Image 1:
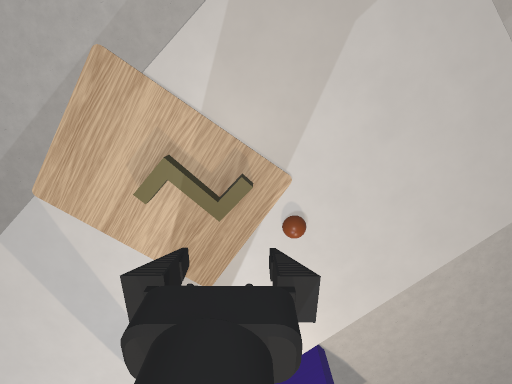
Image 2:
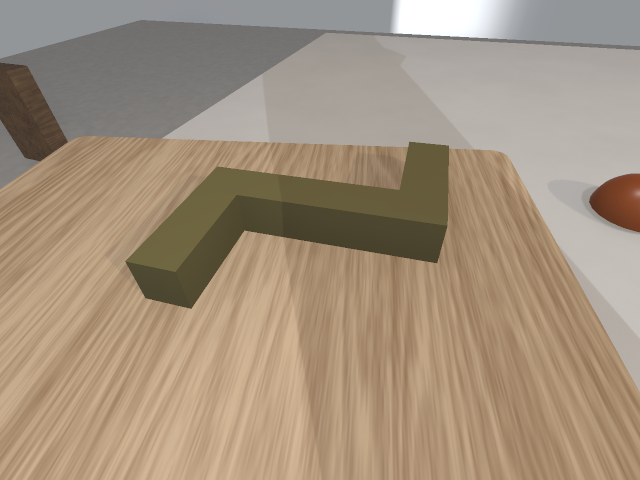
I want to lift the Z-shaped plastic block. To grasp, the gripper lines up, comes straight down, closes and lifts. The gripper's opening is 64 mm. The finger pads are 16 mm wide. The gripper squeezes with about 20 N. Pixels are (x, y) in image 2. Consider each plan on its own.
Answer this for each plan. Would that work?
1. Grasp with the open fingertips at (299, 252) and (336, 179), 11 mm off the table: Yes.
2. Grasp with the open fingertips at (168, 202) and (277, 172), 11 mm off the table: No.
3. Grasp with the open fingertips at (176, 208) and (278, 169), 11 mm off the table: No.
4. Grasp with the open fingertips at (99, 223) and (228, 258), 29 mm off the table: No.
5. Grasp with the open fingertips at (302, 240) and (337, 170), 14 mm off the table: Yes.
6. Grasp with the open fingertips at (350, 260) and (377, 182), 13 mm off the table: Yes.
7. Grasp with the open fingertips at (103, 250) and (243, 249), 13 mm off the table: Yes.
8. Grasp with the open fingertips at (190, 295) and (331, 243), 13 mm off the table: No.
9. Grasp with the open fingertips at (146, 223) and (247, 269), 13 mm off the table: Yes.
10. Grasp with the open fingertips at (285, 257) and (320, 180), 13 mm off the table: Yes.
